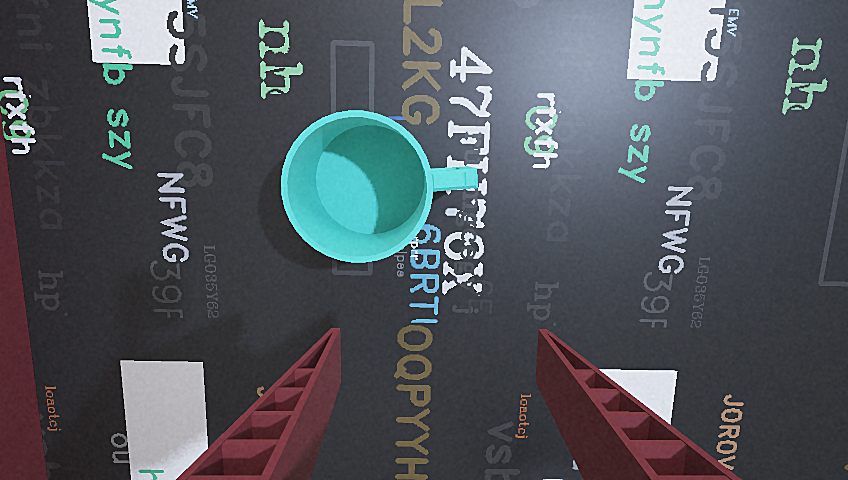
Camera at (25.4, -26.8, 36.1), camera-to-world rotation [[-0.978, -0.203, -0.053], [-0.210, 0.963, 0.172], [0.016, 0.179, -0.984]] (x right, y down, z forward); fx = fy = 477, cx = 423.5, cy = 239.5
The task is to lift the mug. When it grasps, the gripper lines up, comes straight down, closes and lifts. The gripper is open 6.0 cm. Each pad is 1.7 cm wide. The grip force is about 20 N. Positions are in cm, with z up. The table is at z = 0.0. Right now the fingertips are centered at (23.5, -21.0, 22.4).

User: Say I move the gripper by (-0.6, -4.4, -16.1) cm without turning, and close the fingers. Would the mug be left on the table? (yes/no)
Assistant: no

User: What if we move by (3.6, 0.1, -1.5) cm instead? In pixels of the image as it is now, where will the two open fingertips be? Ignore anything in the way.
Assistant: (241, 317) and (421, 319)

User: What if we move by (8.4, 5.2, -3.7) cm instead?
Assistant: (119, 398) and (274, 399)
